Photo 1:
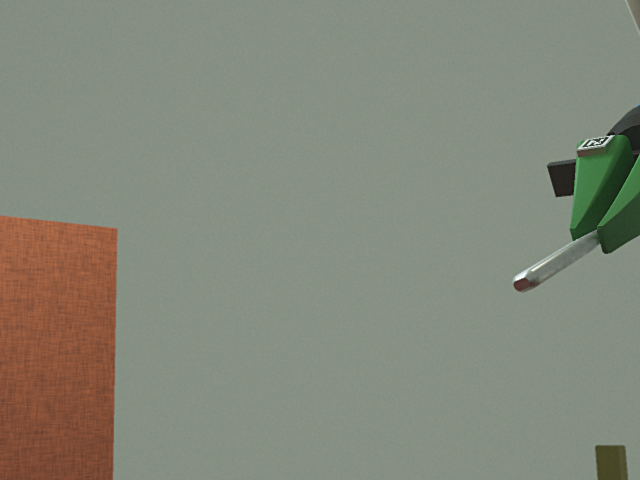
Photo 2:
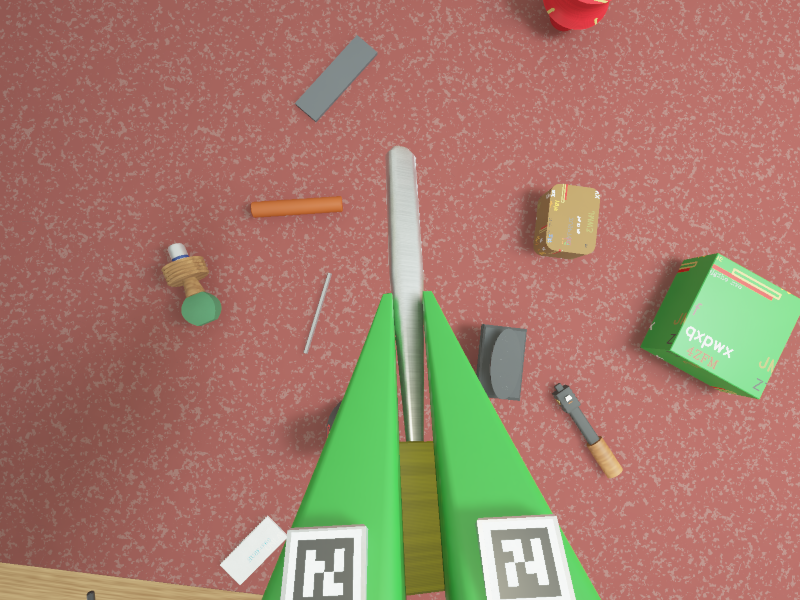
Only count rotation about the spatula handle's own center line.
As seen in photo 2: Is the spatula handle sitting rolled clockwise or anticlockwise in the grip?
clockwise

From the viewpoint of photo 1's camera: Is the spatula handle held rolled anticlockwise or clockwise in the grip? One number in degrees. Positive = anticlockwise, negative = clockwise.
20.0

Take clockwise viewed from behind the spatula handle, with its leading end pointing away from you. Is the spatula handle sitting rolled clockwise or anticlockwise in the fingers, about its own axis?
clockwise

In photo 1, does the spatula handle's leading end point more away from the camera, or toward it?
toward

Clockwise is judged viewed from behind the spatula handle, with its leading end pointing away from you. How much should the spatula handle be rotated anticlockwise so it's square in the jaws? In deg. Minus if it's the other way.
20.0
